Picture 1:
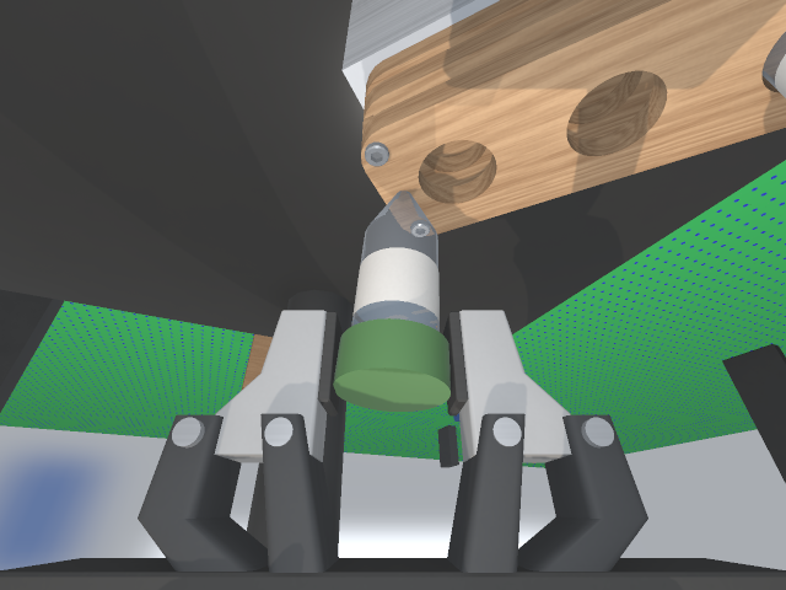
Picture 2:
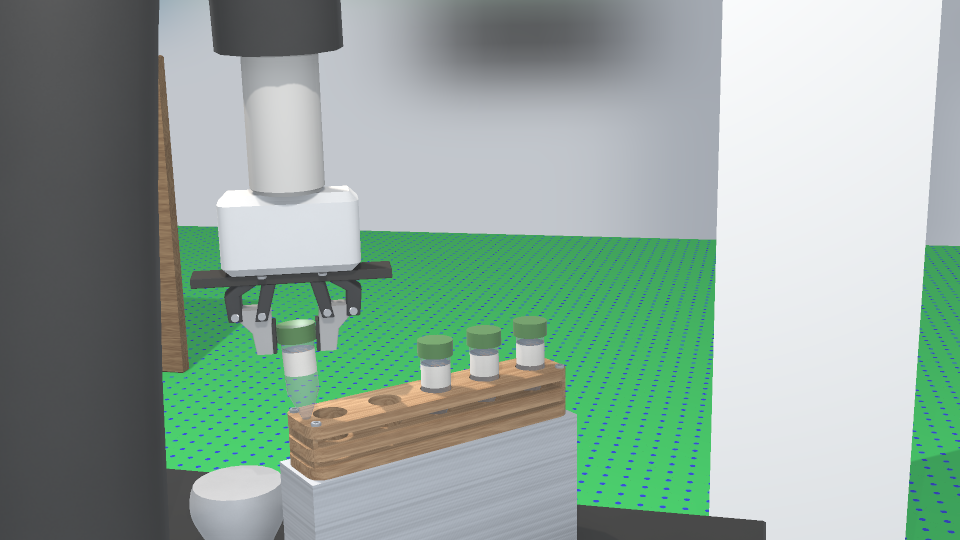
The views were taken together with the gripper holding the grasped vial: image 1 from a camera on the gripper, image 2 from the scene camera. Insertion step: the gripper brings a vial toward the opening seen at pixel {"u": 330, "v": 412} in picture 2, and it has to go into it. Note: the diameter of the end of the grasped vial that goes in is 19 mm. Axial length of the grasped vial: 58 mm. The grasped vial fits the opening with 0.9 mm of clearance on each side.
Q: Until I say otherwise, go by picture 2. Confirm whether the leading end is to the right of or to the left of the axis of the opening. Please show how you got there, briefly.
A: Leading end at [306, 418], opening at [330, 412]
Gap along the axis ≈ 0.3 mm
Pushed straight in, it lands at [306, 418]
Its miss has a component of 23.9 px to the left
Scale that way ≈ 1.69 px/mm
Offset = 23.9 / 1.69 = 14.1 mm
=> Left

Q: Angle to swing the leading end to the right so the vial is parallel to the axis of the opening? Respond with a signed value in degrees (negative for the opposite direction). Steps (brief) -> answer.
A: Leading end at [306, 418]
50 mm back along its center line: [296, 336]
If it were straight, that would be at [301, 337]
The difference has a component of 5.1 px to the left
At about 1.73 px/mm, that's 5.1 / 1.73 = 2.9 mm
Its rear end leans asin(2.9 / 50) = 3° that way, so its leading end points to the right
=> -3

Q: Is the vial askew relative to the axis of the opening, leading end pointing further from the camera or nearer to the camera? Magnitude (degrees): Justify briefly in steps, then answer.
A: If it were straight, the vial would be seen about 70° from end-on
It's seen about 73° from end-on
Its rear end leans 73 - 70 = 3° further from the camera, so its leading end points nearer to the camera
=> 3 deg nearer

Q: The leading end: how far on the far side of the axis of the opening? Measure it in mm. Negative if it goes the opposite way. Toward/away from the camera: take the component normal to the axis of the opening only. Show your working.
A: Picture 2: leading end at [306, 418], opening at [330, 412]
Picture 1: leading end at [403, 197], opening at [457, 174]
Let g be the gap along the axis, d the offset away from picture 2's camera, and s the offset to the right in picture 2
s ≈ -14.1 mm
In picture 2 it looks -2.3 mm out along the axis: 0.94 g + 0.33 d = -2.3
In picture 1 it looks 3.1 mm out along the axis: 0.64 g - 0.74 d + 0.19 s = 3.1
Solving: g = 0.2 mm, d = -7.6 mm
=> -7.6
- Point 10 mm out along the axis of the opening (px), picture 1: [460, 200]
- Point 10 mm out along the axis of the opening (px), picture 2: [329, 396]
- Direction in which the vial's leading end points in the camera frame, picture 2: [0.09, 0.98, 0.18]
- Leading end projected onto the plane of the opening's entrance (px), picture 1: [403, 196]

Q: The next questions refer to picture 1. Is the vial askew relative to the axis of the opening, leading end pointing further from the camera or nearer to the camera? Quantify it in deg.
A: 3 deg further

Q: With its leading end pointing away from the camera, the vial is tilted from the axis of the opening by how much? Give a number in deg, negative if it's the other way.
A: +3

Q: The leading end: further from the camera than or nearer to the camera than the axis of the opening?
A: Further

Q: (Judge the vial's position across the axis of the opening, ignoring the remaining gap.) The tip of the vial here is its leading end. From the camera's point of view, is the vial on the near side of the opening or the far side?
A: The far side.
